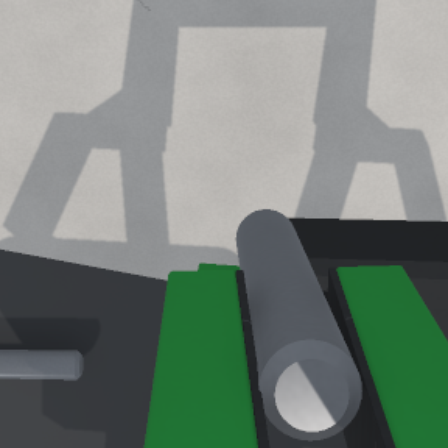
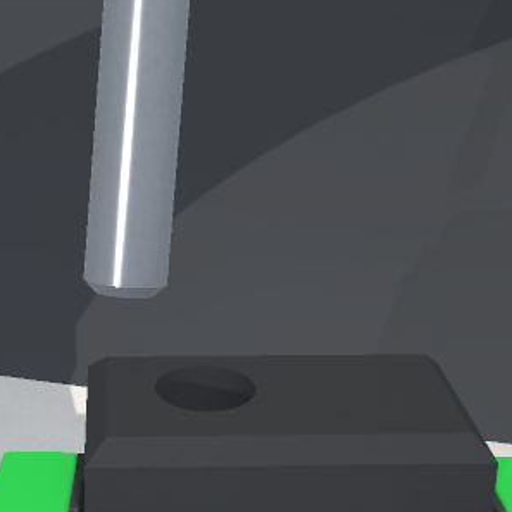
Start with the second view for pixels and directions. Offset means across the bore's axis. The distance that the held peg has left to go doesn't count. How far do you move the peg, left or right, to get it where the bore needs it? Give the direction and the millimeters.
7.7 mm right
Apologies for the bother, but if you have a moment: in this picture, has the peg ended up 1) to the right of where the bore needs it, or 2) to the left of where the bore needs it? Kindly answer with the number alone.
2
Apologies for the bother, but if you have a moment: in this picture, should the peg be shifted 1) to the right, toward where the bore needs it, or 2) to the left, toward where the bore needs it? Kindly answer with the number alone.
1
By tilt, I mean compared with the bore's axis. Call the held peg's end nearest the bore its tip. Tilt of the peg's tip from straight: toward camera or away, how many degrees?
Toward, 13.6°
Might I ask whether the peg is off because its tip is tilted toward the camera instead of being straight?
Yes
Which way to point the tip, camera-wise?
Away from the camera.
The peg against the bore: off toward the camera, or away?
away
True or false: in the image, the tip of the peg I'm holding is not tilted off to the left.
False
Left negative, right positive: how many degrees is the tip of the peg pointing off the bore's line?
-3.8°
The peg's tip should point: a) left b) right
b
